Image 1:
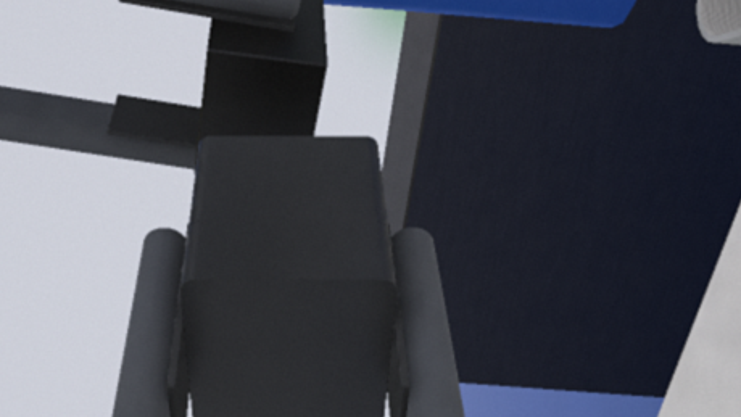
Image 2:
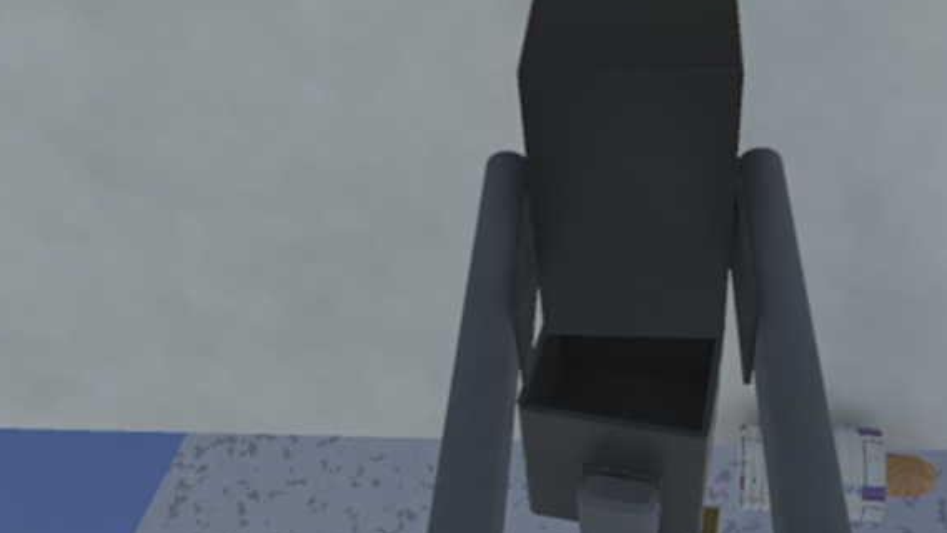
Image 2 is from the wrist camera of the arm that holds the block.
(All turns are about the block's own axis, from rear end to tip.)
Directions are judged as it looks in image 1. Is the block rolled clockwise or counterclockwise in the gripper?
counterclockwise
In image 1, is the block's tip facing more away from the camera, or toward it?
toward
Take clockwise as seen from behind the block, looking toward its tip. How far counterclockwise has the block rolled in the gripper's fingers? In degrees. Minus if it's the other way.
-2
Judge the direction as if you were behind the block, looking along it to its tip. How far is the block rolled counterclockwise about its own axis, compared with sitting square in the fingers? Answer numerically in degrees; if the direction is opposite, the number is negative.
-2
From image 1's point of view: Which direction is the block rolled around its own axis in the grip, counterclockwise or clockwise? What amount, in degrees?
counterclockwise, 2°
